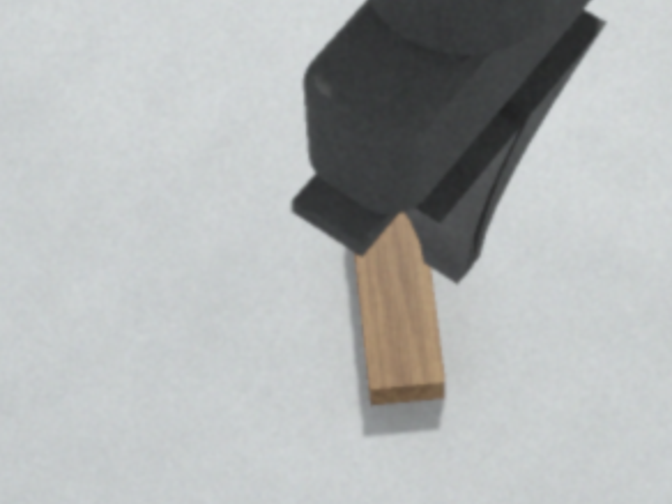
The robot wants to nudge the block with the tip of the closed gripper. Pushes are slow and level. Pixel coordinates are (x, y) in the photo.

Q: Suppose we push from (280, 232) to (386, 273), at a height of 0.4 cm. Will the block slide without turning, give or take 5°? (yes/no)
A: no
